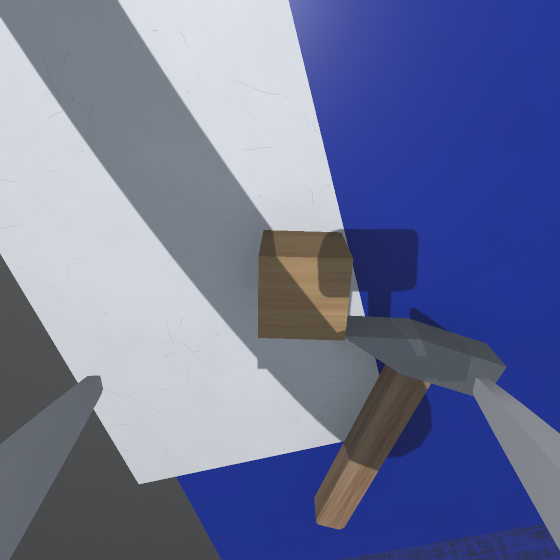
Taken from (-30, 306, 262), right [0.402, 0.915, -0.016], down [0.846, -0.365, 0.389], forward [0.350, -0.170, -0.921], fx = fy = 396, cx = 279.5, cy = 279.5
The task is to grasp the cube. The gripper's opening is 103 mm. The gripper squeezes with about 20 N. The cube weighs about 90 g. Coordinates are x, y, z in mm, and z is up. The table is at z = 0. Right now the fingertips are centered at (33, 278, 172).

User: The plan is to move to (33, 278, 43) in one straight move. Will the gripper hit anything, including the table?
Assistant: No
